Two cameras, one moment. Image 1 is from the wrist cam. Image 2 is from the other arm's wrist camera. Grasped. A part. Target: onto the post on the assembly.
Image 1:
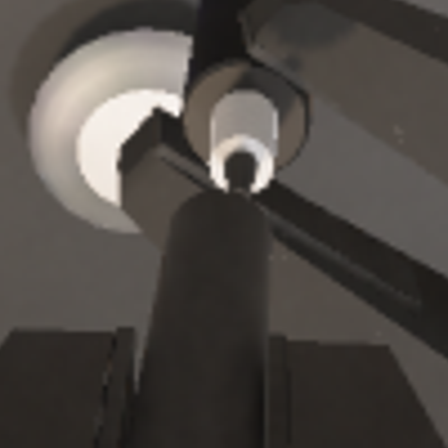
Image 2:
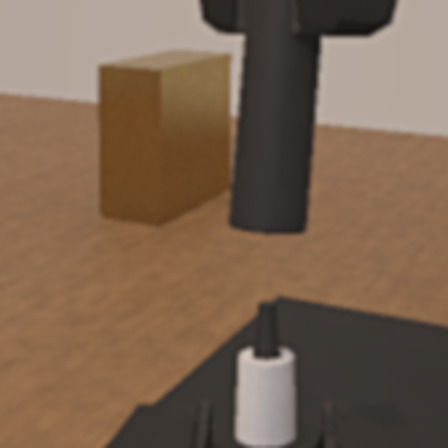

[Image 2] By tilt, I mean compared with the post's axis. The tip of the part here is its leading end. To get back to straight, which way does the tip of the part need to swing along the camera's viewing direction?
Away from the camera

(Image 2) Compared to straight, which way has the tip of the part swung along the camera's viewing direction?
Toward the camera

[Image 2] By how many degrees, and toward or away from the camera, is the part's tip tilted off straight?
3 degrees, toward the camera.

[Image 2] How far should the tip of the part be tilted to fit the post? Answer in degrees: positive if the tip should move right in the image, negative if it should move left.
+4°

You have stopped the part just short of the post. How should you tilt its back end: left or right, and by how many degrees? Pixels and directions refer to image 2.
Left, 4°

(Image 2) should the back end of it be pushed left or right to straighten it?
left

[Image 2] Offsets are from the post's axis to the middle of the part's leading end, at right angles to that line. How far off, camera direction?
1.8 mm too far from the camera.
